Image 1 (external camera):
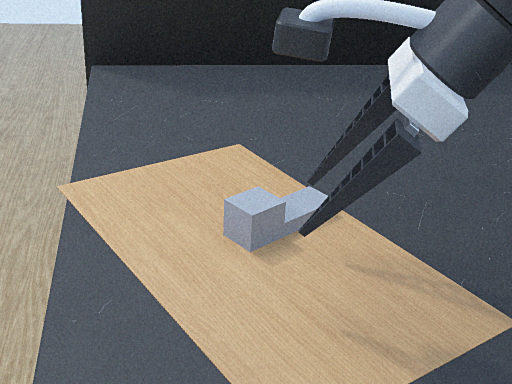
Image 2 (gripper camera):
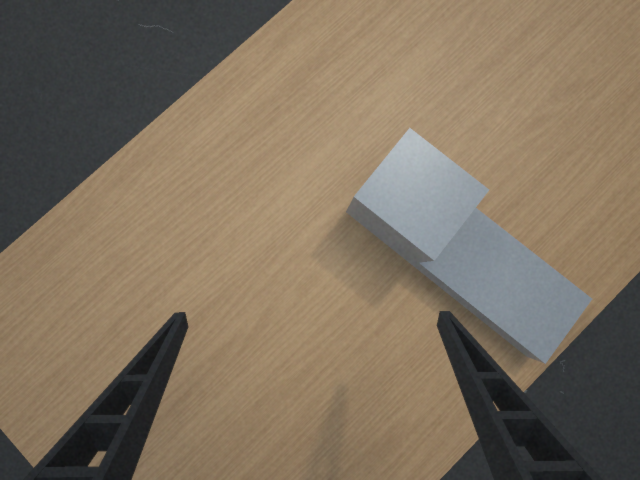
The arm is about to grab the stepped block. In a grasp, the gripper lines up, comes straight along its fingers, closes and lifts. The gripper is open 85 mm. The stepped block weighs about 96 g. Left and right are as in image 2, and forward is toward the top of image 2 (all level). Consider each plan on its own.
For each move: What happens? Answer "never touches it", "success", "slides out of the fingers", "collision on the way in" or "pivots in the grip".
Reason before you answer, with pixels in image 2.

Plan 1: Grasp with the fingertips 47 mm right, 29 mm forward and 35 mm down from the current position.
Open fingertips: (322, 243) and (514, 243)
Their height above the table: 28 mm
Way in: clear.
The fingers overlap it by 13 mm from their tips.
They meet a corner or a slope.
That's too steep for friction to hold.
Answer: slides out of the fingers

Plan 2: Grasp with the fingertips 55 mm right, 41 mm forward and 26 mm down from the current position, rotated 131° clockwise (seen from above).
Open fingertips: (378, 288) and (506, 137)
Their height above the table: 37 mm
Way in: clear.
The fingers overlap it by 4 mm from their tips.
Width at the pads: 37 mm
Once gripped, the pads press on it head-on.
Weight: about 96 g
Center of mass: (447, 235)
The pads can hold that.
Answer: success

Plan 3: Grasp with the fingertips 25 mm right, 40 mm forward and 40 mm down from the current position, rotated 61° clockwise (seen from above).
Open fingertips: (323, 140) and (415, 301)
Their height above the table: 22 mm
Way in: clear.
The fingers overlap it by 11 mm from their tips.
They meet a corner or a slope.
That's too steep for friction to hold.
Answer: slides out of the fingers

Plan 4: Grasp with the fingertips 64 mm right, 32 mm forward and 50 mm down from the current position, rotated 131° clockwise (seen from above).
Open fingertips: (390, 305) and (501, 173)
Their height above the table: 13 mm
Way in: clear.
The fingers overlap it by 34 mm from their tips.
Width at the pads: 38 mm
Once gripped, the pads press on it head-on.
Weight: about 96 g
Center of mass: (447, 235)
The pads can hold that.
Answer: success

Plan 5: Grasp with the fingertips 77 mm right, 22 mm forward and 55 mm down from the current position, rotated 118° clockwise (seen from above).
Open fingertips: (431, 338) and (504, 185)
Their height above the table: 8 mm
Way in: clear.
The fingers overlap it by 40 mm from their tips.
Width at the pads: 43 mm
Once gripped, the pads press on it head-on.
Weight: about 96 g
Center of mass: (447, 235)
The pads can hold that.
Answer: success

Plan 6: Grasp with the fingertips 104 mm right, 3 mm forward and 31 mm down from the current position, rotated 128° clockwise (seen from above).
Open fingertips: (500, 385) and (612, 225)
Their height above the table: 32 mm
Way in: clear.
Between the pads: nothing. They close 18 mm short of it.
Answer: never touches it
